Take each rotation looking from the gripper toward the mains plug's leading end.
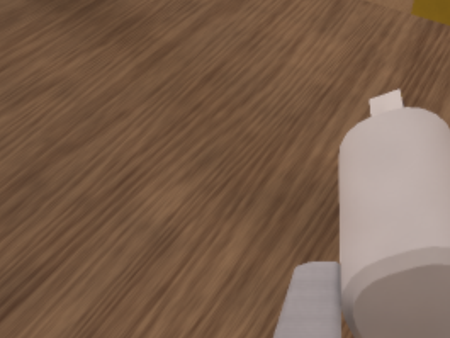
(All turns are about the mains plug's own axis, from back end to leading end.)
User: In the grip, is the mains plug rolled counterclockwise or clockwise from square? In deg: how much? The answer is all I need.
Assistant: 20° counterclockwise
